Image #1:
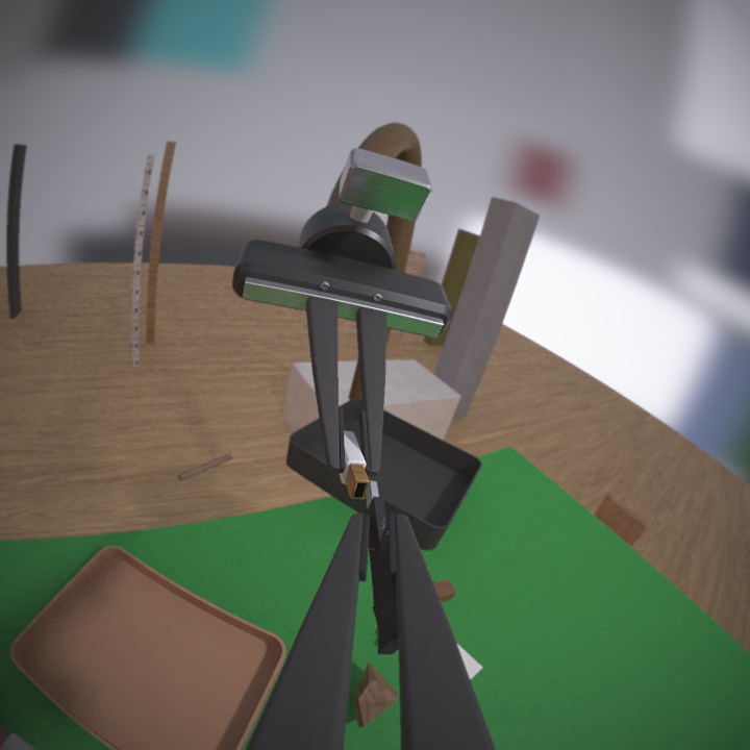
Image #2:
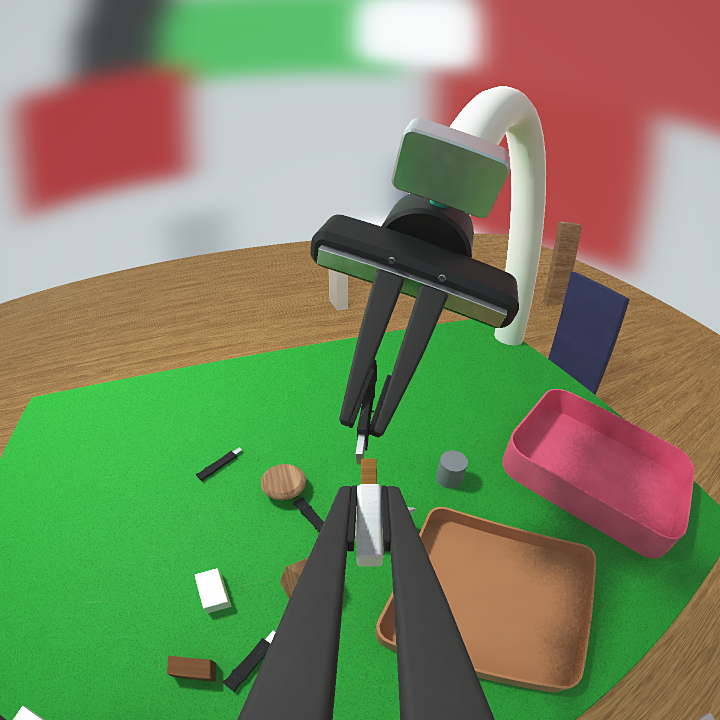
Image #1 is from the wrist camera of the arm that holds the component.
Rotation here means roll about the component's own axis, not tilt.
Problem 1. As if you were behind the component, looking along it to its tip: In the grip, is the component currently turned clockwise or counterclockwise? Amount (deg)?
clockwise, 18 degrees

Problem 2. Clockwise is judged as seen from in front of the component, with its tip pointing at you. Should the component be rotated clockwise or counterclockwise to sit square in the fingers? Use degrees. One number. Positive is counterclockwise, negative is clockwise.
-18

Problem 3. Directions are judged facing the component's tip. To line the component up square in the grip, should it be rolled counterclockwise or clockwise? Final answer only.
clockwise
